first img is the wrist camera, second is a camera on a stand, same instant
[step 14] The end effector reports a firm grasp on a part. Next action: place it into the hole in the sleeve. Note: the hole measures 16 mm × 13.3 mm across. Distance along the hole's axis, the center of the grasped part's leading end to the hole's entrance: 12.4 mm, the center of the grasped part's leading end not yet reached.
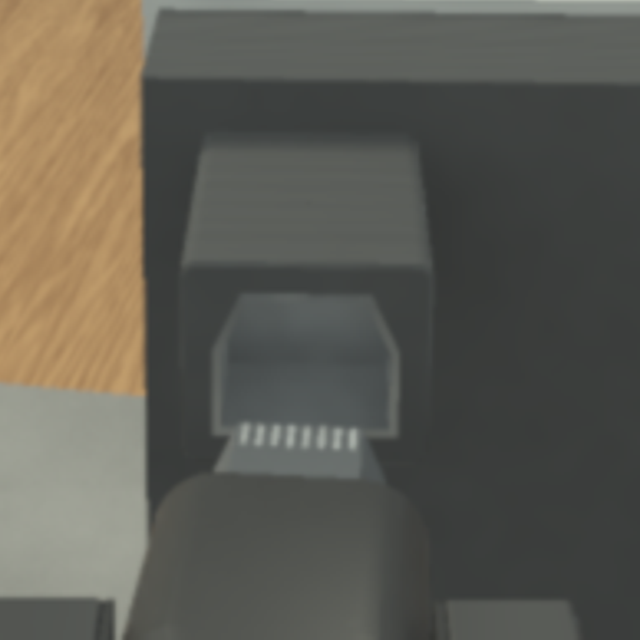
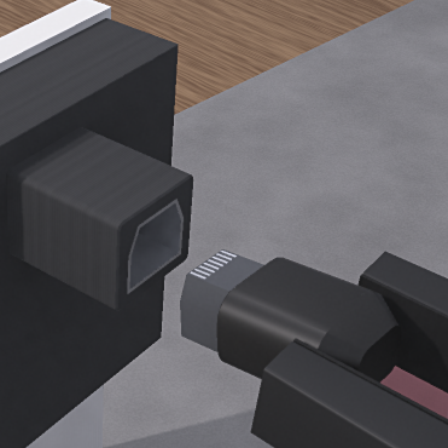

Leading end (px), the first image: (298,494)
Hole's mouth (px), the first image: (305,365)
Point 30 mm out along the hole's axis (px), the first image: (300,586)
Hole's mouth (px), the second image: (156,243)
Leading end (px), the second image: (204,289)
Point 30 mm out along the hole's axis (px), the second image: (287,306)
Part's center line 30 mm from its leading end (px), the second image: (339,344)
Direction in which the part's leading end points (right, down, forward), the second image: [-0.72, -0.31, 0.62]
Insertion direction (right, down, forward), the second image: [-0.76, -0.39, 0.52]
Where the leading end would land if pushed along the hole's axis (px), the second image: (153,264)
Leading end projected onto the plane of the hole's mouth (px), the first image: (301,411)

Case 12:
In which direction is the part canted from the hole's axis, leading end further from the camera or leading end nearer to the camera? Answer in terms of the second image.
Further

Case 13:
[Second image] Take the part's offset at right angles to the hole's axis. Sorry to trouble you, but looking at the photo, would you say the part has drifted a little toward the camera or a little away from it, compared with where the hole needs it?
away

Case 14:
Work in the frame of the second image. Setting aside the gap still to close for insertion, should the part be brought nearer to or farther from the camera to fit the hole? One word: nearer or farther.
nearer

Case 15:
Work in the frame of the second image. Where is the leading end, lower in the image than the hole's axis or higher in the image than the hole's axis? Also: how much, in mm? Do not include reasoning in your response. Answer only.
Lower, 3.8 mm

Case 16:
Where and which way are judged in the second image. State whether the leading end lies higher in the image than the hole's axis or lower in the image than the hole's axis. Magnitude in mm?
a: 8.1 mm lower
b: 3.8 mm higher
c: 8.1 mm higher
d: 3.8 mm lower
d

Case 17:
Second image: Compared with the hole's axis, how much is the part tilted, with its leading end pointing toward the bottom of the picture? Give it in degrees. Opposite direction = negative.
3.4

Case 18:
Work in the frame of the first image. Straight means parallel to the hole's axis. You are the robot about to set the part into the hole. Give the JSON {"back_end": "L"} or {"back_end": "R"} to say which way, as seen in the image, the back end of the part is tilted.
{"back_end": "L"}

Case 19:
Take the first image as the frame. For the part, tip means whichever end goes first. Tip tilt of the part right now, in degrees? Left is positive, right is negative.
-2.8°
